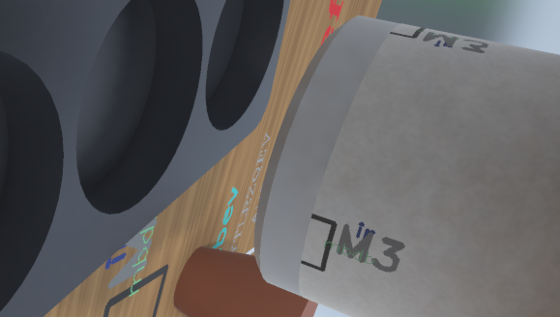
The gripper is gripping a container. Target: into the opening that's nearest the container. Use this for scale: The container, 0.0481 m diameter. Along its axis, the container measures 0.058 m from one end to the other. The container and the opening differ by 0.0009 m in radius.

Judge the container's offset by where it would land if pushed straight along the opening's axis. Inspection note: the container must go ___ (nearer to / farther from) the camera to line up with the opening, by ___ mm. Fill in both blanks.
Farther from, 6.7 mm
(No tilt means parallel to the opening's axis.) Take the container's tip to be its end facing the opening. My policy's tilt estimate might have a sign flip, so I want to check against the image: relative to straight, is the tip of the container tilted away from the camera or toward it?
The tip is tilted away from the camera.
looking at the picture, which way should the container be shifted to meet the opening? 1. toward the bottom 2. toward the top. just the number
1
